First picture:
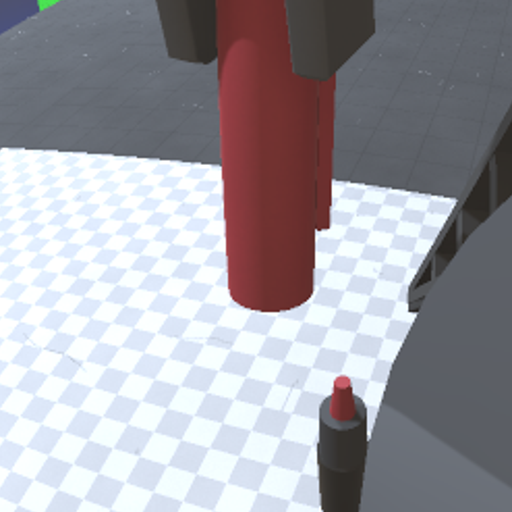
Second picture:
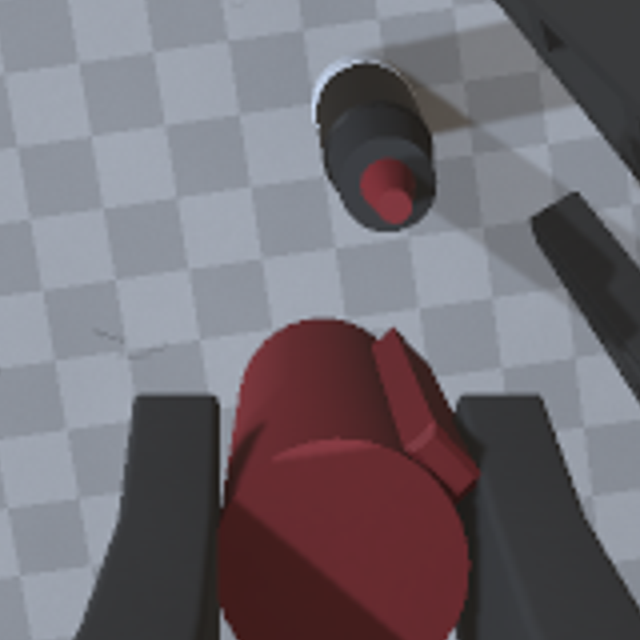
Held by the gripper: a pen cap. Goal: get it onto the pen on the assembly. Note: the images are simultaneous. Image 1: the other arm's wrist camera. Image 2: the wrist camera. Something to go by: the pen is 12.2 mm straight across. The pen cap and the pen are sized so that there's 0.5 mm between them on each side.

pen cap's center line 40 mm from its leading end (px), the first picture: (268, 63)
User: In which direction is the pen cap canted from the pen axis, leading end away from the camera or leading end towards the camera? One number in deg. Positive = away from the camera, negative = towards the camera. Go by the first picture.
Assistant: -9
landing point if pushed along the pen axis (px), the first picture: (285, 402)
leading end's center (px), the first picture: (271, 288)
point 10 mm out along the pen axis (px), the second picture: (401, 229)
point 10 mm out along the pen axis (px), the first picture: (341, 350)
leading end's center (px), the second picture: (322, 401)
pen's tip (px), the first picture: (342, 381)
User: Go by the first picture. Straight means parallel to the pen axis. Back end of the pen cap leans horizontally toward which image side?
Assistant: Right
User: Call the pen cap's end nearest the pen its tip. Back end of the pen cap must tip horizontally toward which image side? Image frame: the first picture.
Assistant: Left
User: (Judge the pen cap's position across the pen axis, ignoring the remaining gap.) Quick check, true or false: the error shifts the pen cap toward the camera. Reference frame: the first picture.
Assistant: True
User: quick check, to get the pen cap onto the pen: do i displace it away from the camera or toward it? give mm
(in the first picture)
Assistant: away from the camera, 4.6 mm
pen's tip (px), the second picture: (394, 206)
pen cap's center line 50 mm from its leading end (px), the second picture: (337, 537)
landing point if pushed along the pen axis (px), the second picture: (312, 299)
